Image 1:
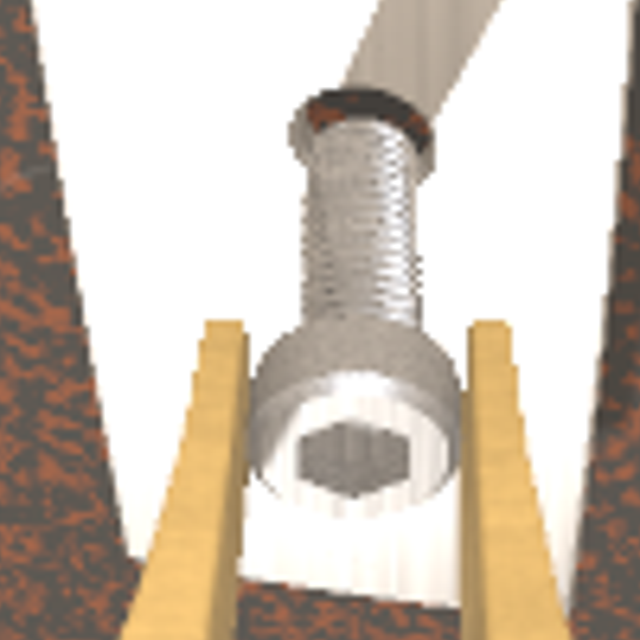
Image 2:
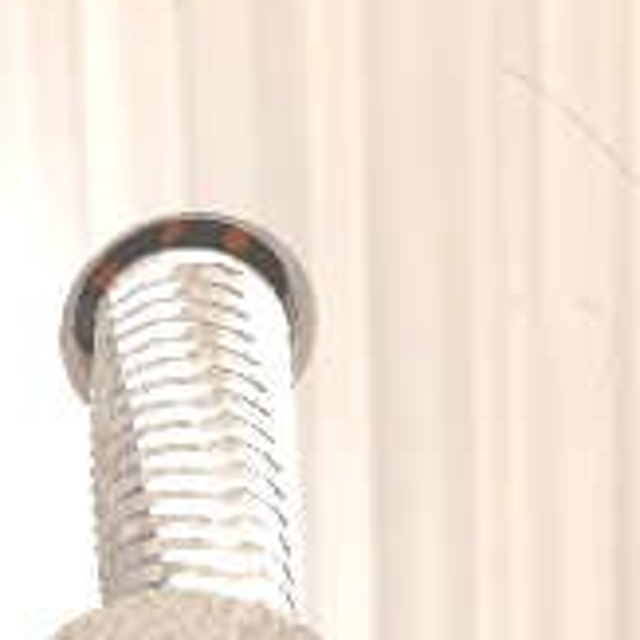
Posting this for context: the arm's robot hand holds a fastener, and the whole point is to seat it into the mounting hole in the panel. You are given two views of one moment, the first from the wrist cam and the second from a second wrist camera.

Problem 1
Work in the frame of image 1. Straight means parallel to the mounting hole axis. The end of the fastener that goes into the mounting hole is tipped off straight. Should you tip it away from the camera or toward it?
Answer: toward
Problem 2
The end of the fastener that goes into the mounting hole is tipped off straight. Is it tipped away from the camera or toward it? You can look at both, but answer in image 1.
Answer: away
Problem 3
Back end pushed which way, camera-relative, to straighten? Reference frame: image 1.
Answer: Away from the camera.
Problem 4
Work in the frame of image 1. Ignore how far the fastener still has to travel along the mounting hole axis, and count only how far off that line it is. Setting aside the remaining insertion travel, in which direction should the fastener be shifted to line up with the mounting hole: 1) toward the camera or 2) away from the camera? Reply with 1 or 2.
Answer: 1
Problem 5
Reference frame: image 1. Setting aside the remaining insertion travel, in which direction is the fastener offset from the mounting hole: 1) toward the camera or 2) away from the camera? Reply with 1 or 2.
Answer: 2
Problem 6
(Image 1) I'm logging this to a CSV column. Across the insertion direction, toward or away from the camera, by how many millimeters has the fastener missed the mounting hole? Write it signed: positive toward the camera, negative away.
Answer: -0.8
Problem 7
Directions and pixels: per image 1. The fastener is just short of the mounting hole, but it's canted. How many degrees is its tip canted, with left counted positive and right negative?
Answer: +9°
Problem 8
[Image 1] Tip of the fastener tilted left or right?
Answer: Left
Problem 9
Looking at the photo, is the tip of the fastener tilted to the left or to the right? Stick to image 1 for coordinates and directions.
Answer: To the left.
